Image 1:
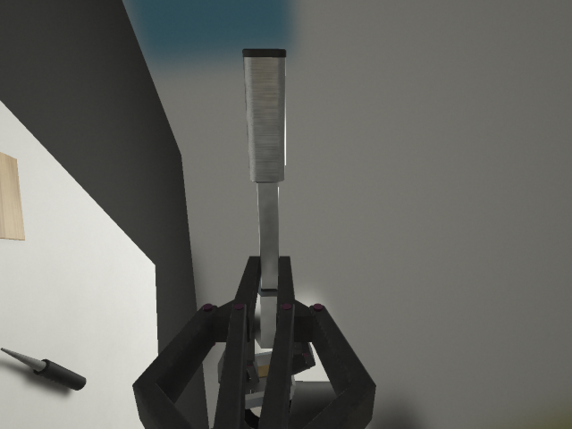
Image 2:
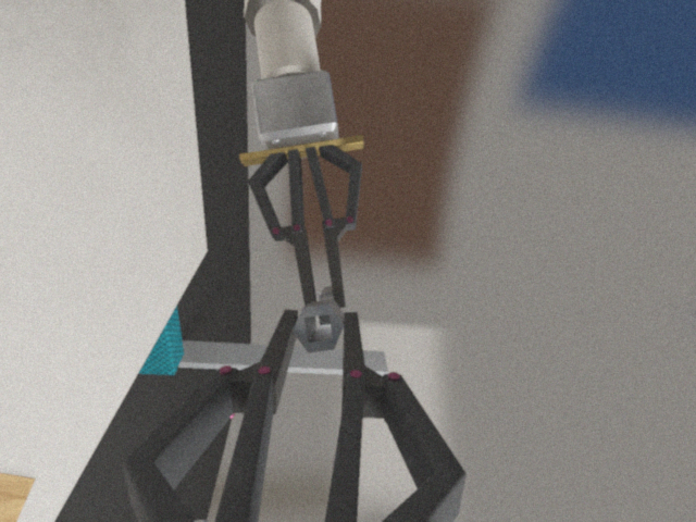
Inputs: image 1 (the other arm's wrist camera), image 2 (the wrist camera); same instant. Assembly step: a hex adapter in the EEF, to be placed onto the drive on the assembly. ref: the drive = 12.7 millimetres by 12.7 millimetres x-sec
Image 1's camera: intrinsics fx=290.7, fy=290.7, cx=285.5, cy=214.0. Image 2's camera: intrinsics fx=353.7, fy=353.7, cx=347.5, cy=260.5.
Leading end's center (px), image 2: [325, 318]

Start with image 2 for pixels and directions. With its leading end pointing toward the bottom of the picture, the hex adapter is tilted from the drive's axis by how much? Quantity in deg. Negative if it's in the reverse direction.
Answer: +3

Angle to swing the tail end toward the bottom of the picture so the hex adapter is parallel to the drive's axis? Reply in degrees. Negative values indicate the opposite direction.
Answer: +3
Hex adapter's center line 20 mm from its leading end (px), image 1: [270, 307]
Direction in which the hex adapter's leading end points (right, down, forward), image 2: [0.01, 0.05, 1.00]

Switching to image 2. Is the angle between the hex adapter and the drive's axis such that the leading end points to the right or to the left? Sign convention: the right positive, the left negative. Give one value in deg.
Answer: +1
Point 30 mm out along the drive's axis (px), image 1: [271, 314]
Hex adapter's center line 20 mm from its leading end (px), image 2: [322, 321]
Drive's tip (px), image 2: [325, 318]
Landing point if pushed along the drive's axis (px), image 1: [270, 284]
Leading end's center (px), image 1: [270, 285]
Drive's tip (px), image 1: [270, 284]
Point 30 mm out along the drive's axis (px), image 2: [322, 326]
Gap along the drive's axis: 0.9 mm
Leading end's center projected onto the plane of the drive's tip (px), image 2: [325, 318]

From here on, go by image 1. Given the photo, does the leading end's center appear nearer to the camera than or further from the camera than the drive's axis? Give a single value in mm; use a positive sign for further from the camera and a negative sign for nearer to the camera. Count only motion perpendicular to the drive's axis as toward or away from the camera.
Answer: -0.1
